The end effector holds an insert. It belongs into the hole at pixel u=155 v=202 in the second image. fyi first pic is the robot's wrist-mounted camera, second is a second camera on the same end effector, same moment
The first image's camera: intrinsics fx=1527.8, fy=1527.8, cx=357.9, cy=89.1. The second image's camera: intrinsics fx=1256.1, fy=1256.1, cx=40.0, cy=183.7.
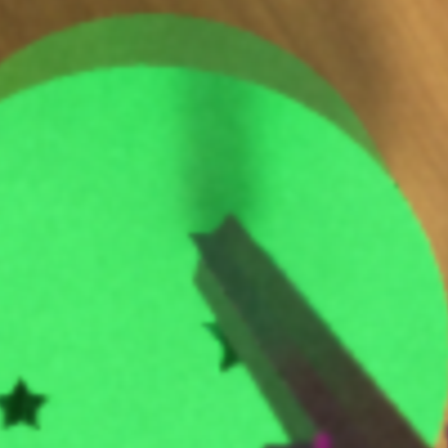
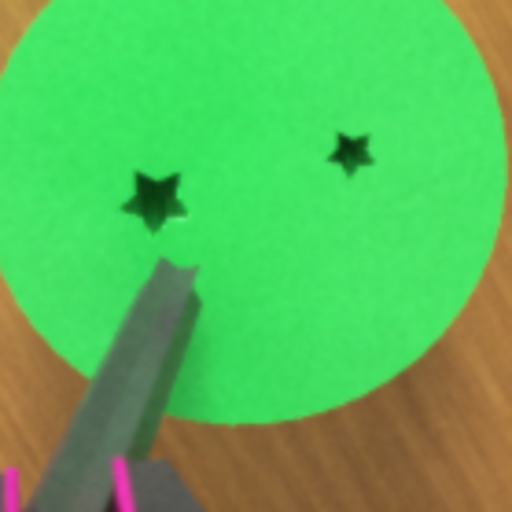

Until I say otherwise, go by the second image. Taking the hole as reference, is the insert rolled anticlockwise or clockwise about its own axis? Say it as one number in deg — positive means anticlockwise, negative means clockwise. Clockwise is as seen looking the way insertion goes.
-11
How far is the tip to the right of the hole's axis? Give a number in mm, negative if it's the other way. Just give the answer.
2.5
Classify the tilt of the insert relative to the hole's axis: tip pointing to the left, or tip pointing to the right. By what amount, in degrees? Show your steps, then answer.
Tip at (174, 283)
50 mm back along its center line: (123, 401)
If it were straight, that would be at (181, 395)
The difference has a component of 59.2 px to the left
At about 7.59 px/mm, that's 59.2 / 7.59 = 7.8 mm
Its tail end leans asin(7.8 / 50) = 9° that way, so its tip points to the right
Answer: 9° right
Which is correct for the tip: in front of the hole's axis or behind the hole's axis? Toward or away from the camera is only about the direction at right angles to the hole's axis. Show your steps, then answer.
The second image: tip at (174, 283), hole at (155, 202)
The first image: tip at (221, 250), hole at (247, 337)
Let g be the gap along the axis, d the offset away from the second image's camera, and s the offset to the right in the second image
s ≈ 2.5 mm
In the second image it looks 14.0 mm out along the axis: 0.23 g + 0.97 d - 0.02 s = 14.0
In the first image it looks -12.5 mm out along the axis: 0.34 g - 0.94 d - 0.04 s = -12.5
Solving: g = 2.2 mm, d = 14.0 mm
Answer: Behind
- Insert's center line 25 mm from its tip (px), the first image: (258, 301)
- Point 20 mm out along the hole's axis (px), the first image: (253, 389)
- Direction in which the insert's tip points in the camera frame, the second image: [0.24, -0.24, 0.94]
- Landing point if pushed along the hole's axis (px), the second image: (174, 280)
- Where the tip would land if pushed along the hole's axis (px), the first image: (221, 246)
